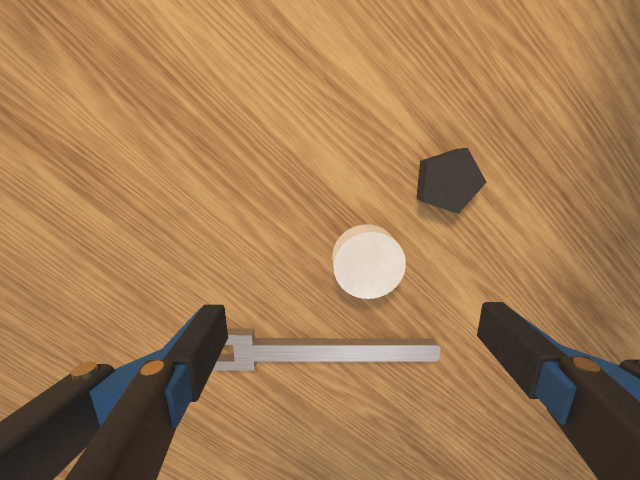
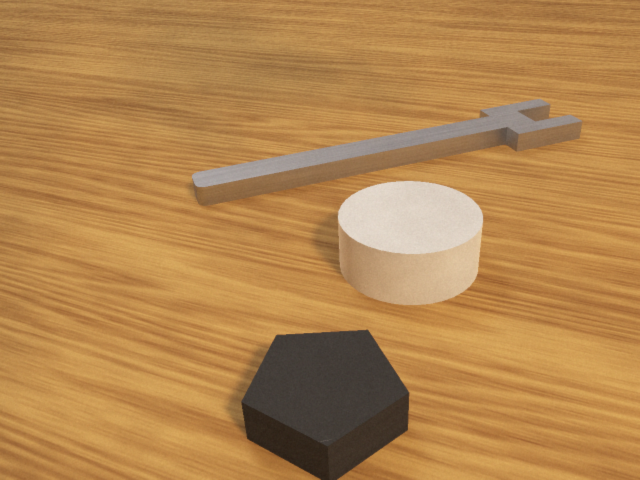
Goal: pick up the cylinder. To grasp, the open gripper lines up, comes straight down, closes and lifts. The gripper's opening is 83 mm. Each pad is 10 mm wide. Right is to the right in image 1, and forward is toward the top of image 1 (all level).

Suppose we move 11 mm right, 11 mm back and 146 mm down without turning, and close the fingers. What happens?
A finger catches its edge, and pushes it aside.

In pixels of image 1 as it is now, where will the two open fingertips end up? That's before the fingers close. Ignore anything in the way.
(295, 231) and (396, 230)
